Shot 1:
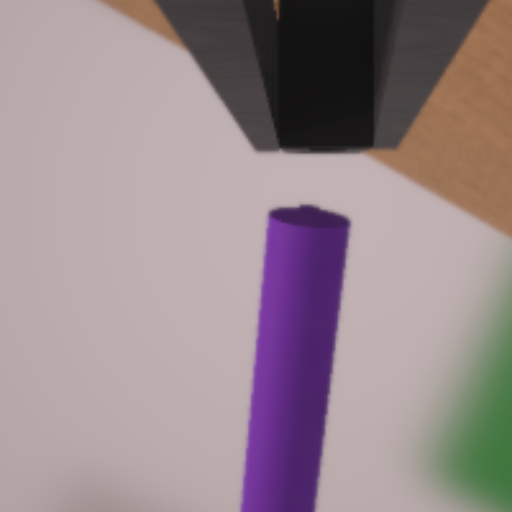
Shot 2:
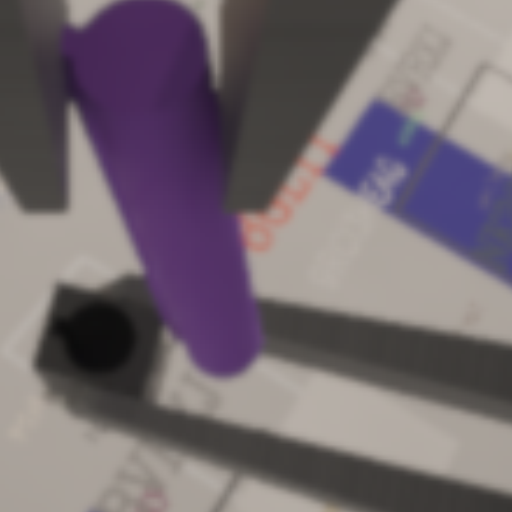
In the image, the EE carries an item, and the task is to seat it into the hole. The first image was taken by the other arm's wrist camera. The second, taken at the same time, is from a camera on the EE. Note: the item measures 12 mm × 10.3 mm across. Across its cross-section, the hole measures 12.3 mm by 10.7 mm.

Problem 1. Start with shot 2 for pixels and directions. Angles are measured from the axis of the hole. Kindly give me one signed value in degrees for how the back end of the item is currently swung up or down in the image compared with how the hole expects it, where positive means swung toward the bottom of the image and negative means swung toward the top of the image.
-9°
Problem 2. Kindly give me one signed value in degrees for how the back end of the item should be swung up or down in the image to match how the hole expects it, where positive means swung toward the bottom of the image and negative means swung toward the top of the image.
+9°
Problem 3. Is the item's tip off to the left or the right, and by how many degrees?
The right, 8°
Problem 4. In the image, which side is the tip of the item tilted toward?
Right
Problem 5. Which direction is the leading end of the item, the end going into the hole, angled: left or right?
right
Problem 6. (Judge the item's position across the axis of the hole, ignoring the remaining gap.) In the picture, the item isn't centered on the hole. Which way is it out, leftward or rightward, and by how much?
Rightward, 17 mm
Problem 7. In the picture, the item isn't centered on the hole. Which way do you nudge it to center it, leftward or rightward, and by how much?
Leftward, 17 mm
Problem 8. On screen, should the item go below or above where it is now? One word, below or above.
above
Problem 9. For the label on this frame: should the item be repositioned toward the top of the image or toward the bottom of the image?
Top
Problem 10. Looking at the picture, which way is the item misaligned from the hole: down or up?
Down
